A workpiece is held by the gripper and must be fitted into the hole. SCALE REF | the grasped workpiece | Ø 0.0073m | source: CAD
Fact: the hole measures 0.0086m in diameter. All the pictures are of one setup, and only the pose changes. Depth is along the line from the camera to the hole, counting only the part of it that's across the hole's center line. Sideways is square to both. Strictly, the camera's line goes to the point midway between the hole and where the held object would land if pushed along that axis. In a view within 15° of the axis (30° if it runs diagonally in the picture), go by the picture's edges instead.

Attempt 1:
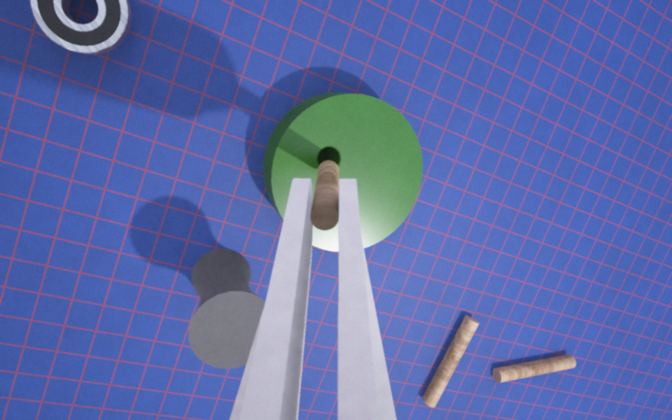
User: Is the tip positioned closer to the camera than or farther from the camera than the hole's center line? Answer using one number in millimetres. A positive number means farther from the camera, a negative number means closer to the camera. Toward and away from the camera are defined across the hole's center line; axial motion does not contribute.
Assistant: -0.3
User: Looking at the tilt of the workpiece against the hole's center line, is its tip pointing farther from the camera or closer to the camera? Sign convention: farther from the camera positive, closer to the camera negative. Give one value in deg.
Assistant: 14
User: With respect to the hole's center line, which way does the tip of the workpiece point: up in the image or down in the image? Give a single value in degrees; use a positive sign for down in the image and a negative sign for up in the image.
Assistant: -12
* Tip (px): (328, 170)
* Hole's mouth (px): (329, 158)
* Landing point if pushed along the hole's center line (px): (323, 167)
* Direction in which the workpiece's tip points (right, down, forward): [0.01, -0.33, 0.94]

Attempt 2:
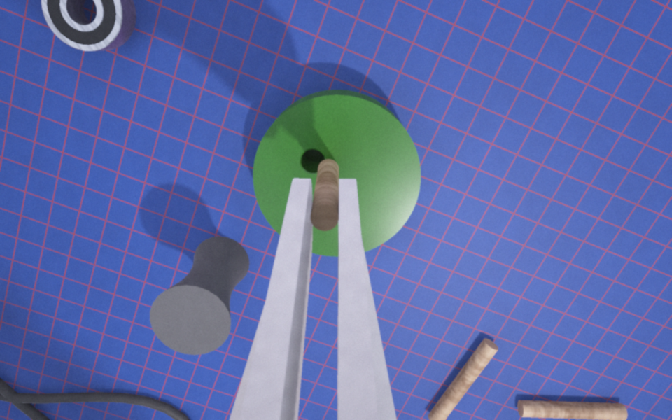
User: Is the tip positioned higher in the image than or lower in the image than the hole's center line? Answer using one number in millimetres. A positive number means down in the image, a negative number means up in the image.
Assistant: 2.5
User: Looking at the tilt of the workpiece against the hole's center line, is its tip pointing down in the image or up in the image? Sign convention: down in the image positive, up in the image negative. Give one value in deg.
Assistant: 0
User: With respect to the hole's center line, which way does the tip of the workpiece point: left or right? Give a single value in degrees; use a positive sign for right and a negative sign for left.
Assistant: 0
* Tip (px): (328, 169)
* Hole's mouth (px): (312, 161)
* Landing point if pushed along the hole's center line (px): (328, 168)
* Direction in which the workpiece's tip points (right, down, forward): [0.01, -0.34, 0.94]
